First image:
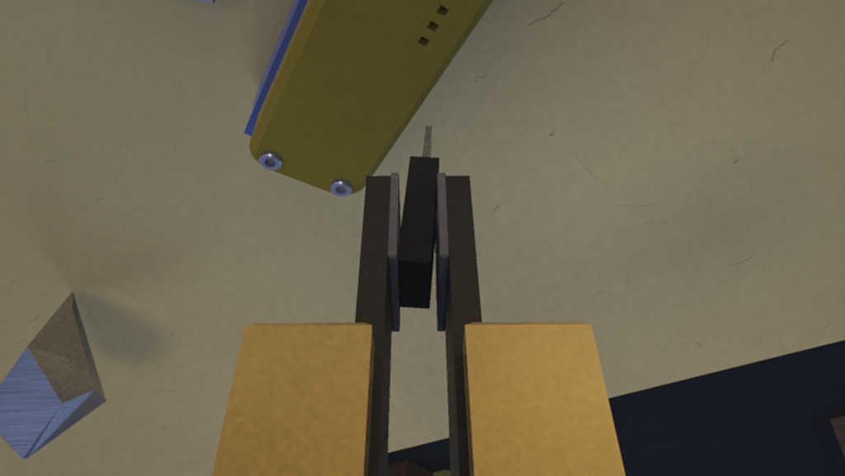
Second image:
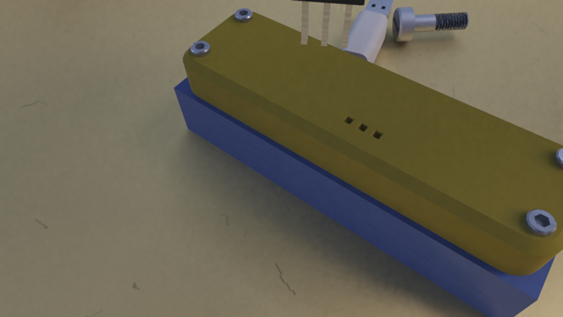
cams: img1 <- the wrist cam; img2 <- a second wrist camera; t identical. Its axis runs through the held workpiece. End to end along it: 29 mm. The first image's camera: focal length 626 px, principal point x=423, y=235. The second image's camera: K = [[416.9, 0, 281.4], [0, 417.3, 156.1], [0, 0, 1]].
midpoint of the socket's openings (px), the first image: x=433, y=27
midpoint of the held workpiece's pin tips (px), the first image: x=428, y=144
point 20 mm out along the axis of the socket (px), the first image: x=429, y=98
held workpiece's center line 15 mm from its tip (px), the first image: x=421, y=209
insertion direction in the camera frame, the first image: [0.04, -0.77, 0.63]
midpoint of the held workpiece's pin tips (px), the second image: x=324, y=44
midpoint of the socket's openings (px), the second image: x=362, y=127
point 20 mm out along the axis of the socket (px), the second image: x=375, y=52
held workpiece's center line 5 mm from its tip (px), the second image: x=326, y=19
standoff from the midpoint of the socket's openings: 21.0 mm
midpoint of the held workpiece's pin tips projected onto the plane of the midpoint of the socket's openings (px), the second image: x=320, y=123
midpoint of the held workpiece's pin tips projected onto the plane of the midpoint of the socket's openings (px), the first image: x=432, y=69
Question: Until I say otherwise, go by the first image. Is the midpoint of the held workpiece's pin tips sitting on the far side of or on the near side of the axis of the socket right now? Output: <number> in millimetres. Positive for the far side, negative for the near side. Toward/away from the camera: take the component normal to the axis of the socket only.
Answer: 8.9
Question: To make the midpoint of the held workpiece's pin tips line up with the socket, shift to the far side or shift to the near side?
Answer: near side
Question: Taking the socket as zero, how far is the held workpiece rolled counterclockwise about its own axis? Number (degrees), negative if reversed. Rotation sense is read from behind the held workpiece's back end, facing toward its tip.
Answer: 28
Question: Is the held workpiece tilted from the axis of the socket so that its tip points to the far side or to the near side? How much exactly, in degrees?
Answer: 1° to the far side
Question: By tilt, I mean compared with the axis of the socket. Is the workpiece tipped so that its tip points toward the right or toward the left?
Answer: Its tip points toward the right.
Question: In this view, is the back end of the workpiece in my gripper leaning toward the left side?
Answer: Yes
